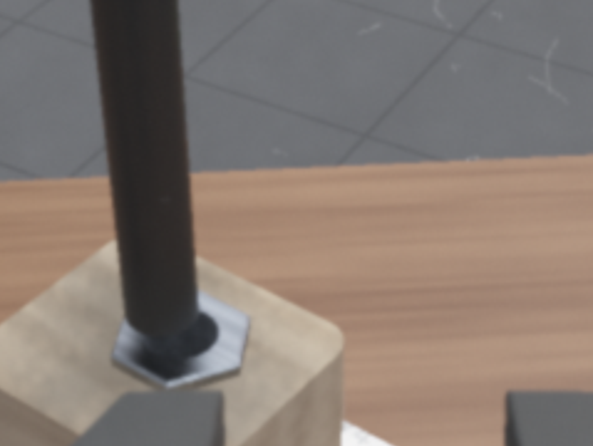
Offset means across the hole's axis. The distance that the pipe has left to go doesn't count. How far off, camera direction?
1.0 mm too far from the camera.
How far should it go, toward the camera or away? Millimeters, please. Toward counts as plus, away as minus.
+1.0 mm
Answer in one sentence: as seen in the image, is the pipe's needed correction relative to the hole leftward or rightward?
Its needed correction is rightward.
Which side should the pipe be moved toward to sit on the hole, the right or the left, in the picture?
right
